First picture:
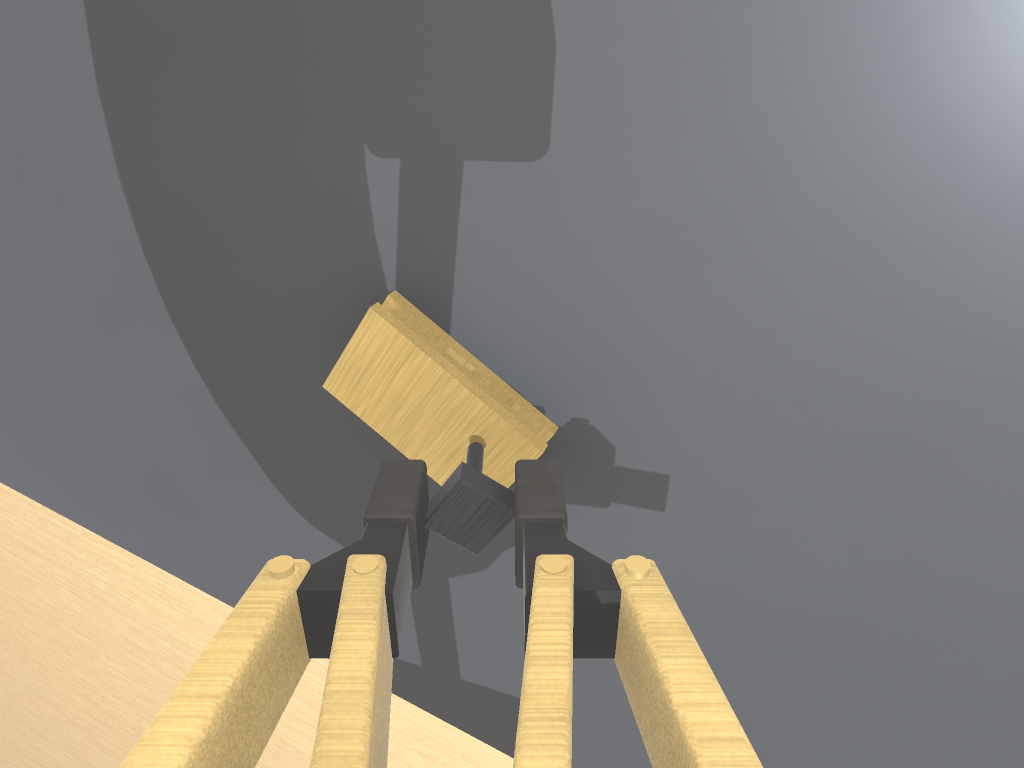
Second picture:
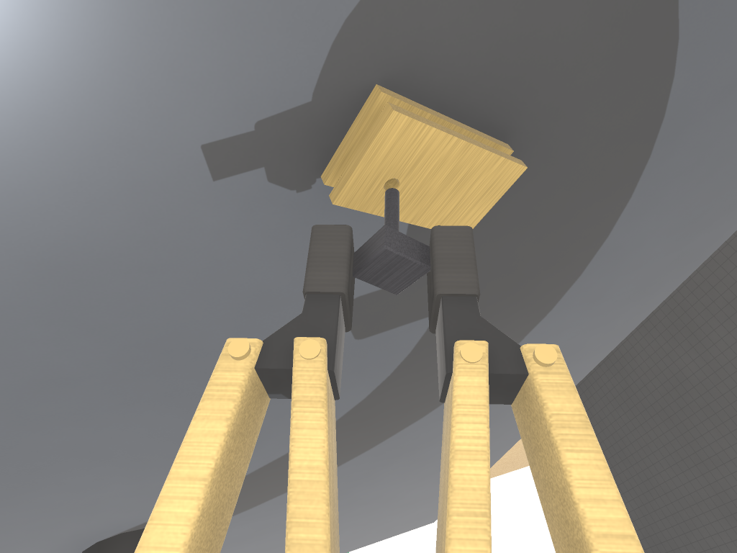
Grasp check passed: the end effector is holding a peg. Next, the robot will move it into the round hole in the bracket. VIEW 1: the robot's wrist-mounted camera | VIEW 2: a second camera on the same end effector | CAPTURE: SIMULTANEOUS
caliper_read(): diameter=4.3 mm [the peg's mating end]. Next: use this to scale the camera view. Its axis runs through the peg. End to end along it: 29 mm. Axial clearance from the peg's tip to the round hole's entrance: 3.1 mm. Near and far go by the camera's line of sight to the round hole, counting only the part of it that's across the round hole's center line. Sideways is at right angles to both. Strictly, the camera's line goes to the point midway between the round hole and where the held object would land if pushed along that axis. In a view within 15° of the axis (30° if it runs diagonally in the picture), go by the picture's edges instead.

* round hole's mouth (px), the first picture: (477, 443)
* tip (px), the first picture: (475, 449)
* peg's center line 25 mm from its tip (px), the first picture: (470, 508)
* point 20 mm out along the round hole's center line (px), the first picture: (443, 486)
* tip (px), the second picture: (392, 193)
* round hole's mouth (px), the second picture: (391, 185)
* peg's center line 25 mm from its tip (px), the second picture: (391, 260)
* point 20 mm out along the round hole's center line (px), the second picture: (417, 231)
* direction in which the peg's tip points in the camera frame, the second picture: [0.04, -0.81, 0.59]
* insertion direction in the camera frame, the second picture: [-0.32, -0.74, 0.59]
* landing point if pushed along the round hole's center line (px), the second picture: (388, 186)
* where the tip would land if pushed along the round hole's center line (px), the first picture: (480, 443)

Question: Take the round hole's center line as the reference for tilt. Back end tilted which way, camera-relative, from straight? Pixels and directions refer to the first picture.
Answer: Toward the camera.

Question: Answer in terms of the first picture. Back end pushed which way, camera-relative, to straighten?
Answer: Away from the camera.

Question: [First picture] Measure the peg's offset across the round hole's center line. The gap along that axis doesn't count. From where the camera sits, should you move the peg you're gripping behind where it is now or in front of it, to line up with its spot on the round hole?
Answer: Behind

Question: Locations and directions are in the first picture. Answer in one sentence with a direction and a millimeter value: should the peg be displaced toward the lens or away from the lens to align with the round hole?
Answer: It should be displaced 0.7 mm away from the lens.
